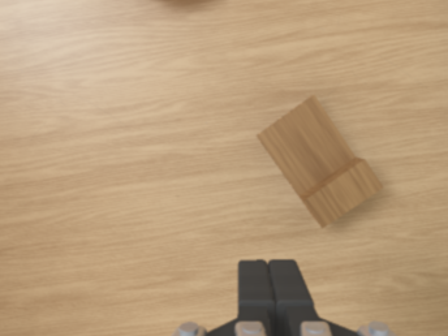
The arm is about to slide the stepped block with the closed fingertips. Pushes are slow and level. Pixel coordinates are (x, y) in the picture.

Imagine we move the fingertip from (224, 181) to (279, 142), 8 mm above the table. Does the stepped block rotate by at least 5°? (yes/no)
yes
